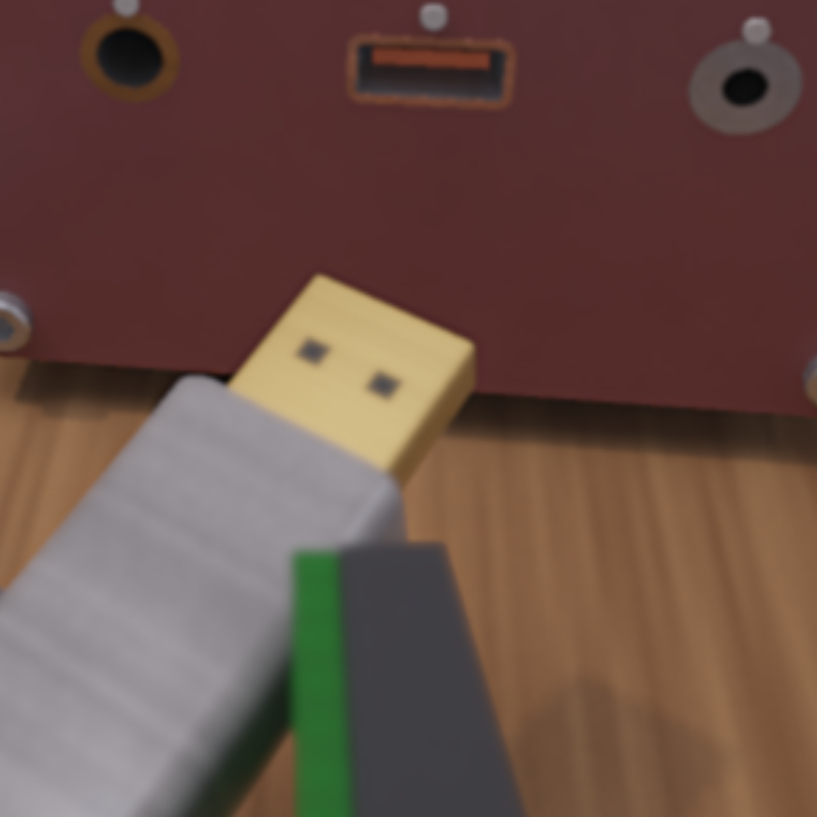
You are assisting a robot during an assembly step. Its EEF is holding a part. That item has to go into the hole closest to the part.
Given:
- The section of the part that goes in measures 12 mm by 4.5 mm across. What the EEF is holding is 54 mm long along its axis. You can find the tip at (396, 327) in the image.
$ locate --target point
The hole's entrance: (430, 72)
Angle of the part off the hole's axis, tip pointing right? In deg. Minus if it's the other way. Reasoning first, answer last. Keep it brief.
Tip at (396, 327)
30 mm back along its center line: (120, 697)
If it were straight, that would be at (374, 700)
The difference has a component of 267.6 px left
At about 18.78 px/mm, that's 267.6 / 18.78 = 14.2 mm
Its rear end leans asin(14.2 / 30) = 28° that way, so its tip points right
So: +28
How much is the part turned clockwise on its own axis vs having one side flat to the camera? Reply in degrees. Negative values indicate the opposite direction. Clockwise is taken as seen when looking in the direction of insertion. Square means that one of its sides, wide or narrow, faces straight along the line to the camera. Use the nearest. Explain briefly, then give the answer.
Across its tip, its midline runs from (320, 293) to (476, 364)
Square to the camera, that would run from (323, 273) to (469, 382)
So it's rolled about 24° counterclockwise
So: -24
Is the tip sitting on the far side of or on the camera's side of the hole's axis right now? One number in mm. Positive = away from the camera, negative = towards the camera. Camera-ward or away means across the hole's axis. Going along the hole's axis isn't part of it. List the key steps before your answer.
Tip at (396, 327), hole at (430, 72)
Gap along the axis ≈ 32.7 mm
Pushed straight in, it lands at (410, 88)
Its miss has a component of 17.1 px away from the camera
Scale that way ≈ 10.43 px/mm
Offset = 17.1 / 10.43 = 1.6 mm
So: +1.6
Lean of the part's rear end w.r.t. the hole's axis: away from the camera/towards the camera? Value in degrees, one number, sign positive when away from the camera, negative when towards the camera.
+17
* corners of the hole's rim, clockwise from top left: (357, 42), (507, 49), (502, 101), (355, 93)
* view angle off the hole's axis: 28°
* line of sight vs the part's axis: 60°
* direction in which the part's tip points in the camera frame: [0.57, -0.64, 0.51]
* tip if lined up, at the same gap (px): (421, 309)
